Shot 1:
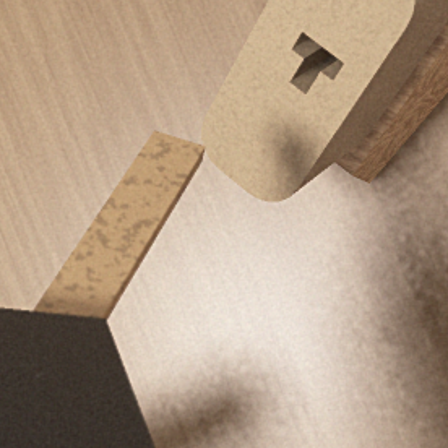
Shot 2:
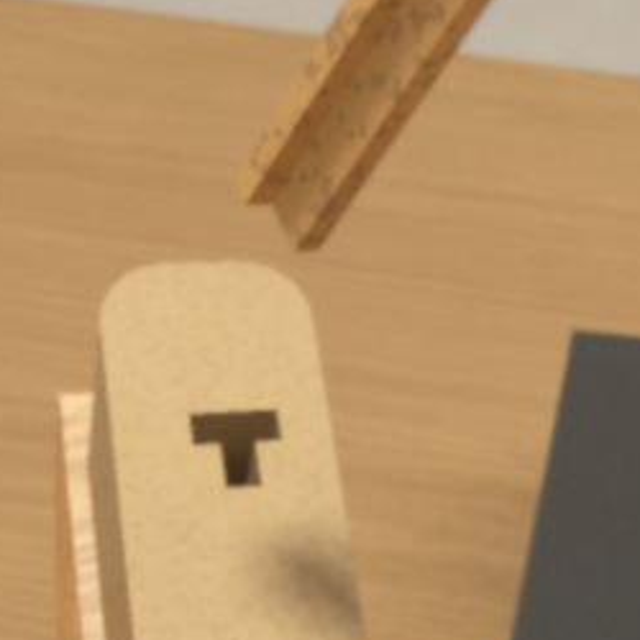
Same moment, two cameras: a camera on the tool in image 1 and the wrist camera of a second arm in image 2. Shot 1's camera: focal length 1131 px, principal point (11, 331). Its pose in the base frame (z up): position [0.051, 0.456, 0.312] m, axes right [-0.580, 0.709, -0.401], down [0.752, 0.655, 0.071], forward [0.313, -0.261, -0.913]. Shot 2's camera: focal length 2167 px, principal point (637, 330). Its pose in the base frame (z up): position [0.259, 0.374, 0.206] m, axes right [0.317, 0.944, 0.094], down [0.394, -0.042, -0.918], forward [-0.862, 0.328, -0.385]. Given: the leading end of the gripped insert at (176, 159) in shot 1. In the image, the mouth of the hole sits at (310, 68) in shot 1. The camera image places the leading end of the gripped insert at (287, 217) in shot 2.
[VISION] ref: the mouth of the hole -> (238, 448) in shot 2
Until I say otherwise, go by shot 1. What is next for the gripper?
Tilt the gripped insert's rear end 15 degrees toward the top of the picture and 7 degrees to the far side, pivoting on its tip. Twist it 14 degrees clockwise, as seen from its rear end. Move the gripped insert 0.9 mm to the near side. Then slide it straight in.
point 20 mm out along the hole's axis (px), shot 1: (252, 105)
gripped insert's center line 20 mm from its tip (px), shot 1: (131, 229)
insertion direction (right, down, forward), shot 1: [0.65, -0.46, 0.61]
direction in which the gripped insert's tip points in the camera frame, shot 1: [0.42, -0.62, 0.66]
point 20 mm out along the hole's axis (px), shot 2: (259, 345)
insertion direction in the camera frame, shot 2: [-0.25, 0.57, 0.79]
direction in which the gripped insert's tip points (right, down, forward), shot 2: [-0.50, 0.56, 0.66]
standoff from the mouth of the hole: 42.7 mm
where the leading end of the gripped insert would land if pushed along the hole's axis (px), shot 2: (239, 456)
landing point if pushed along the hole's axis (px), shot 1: (307, 72)
